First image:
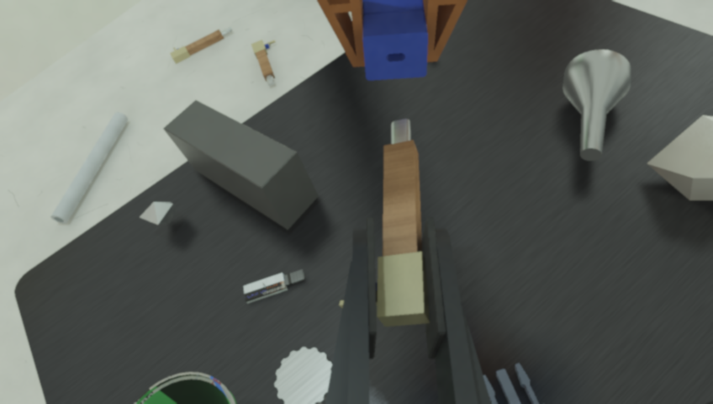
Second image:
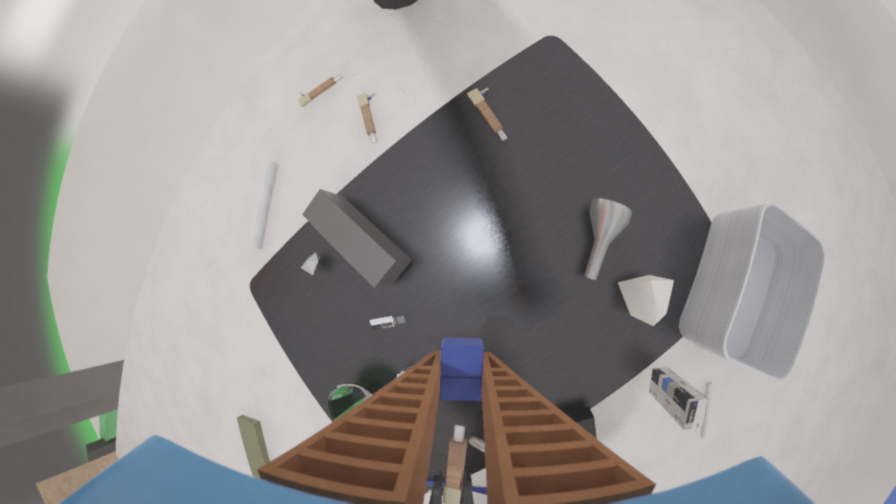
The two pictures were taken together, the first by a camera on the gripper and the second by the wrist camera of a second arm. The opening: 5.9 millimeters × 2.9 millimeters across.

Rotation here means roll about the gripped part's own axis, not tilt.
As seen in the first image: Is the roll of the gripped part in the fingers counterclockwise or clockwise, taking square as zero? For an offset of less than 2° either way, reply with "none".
Counterclockwise

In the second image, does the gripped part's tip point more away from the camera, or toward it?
Toward

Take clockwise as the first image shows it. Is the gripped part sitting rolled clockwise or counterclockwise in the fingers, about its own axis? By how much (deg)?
19° counterclockwise

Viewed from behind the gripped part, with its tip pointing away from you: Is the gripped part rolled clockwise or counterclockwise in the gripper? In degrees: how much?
19° counterclockwise

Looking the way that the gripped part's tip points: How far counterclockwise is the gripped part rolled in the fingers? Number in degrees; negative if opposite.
19
